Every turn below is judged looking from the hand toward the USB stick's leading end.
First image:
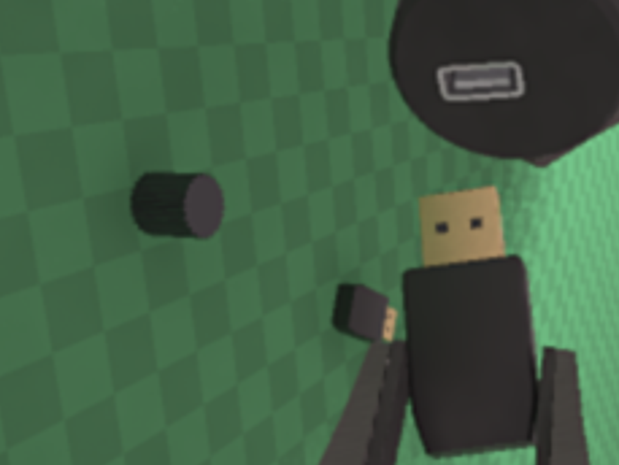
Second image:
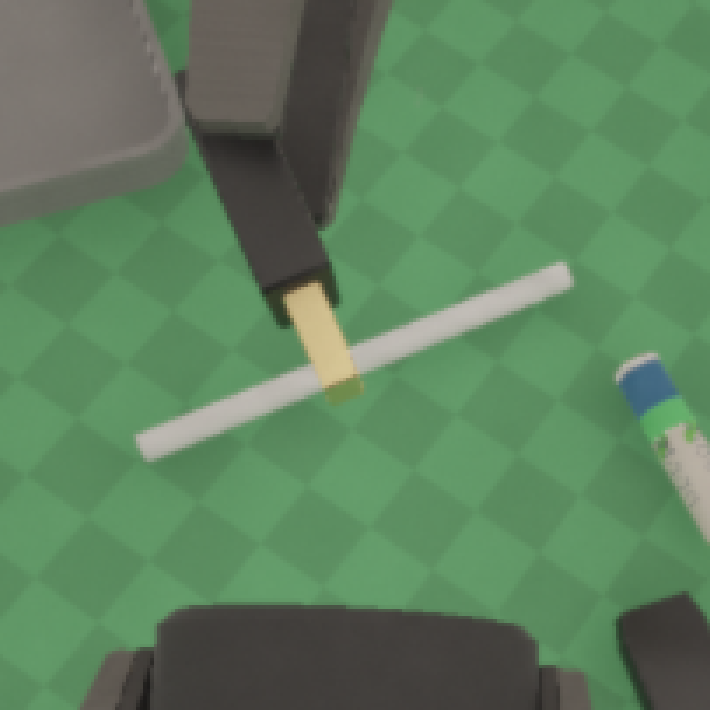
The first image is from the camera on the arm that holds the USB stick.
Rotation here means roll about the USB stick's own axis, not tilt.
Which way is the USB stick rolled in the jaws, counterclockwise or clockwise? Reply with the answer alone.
counterclockwise
